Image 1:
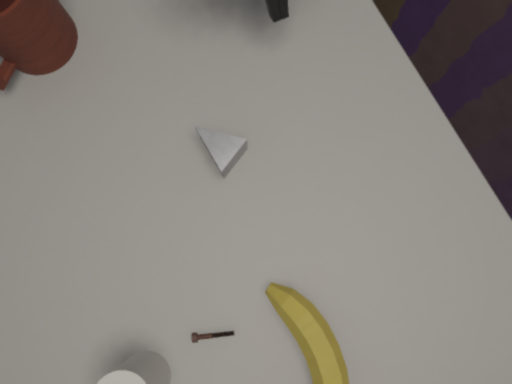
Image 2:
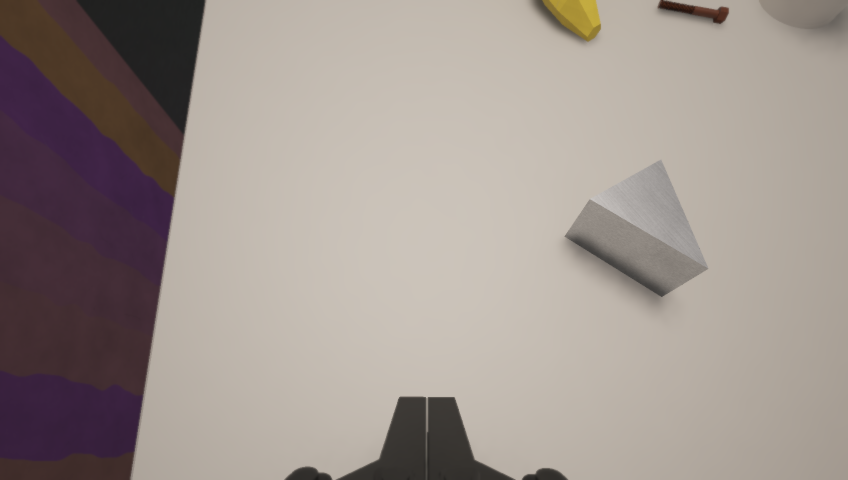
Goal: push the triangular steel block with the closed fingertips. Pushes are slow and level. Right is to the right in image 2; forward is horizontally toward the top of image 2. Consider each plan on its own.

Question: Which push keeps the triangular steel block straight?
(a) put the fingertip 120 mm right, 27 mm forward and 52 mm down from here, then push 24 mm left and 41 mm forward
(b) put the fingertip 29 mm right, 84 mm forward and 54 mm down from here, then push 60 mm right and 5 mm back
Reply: (a)
